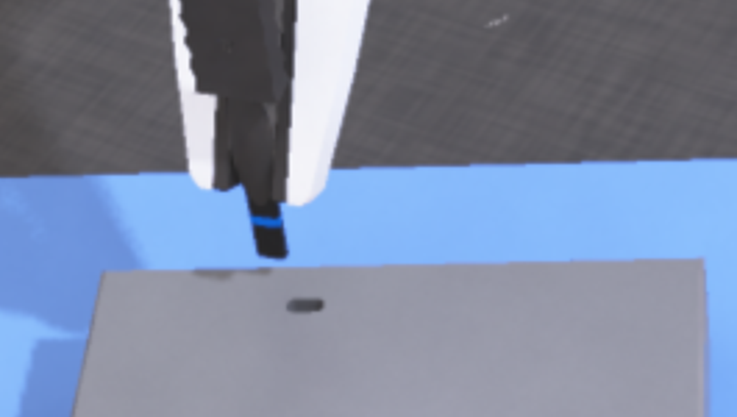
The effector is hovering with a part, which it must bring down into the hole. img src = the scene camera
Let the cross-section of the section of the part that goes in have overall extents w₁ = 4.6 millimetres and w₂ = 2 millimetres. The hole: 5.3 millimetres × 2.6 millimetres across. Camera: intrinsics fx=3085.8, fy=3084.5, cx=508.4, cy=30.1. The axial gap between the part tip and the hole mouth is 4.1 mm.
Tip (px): [272, 253]
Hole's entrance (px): [305, 305]
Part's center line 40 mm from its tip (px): [234, 46]
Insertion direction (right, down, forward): [0.08, 0.76, 0.65]
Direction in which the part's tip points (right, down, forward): [0.08, 0.73, 0.68]
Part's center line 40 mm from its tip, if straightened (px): [232, 38]
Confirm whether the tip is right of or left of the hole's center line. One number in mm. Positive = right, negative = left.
-3.2
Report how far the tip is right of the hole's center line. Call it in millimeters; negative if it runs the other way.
-3.2
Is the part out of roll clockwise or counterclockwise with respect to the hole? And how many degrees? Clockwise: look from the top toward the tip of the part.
Unclear from this view: somewhere between 21° clockwise and 8° counterclockwise. A closer look or another angle would help.
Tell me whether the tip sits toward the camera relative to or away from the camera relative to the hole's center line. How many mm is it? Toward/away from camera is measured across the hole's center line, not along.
Away, 7.1 mm
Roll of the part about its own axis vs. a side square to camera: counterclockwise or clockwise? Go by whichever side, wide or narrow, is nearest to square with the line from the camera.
Clockwise
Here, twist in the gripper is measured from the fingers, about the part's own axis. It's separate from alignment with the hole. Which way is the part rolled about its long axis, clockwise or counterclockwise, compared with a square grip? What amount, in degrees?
Unclear from this view: probably between 10° clockwise and 18° counterclockwise. I'd look again from closer, or from another side.
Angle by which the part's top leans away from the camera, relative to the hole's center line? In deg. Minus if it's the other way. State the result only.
-2
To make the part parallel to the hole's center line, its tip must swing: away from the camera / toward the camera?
Toward
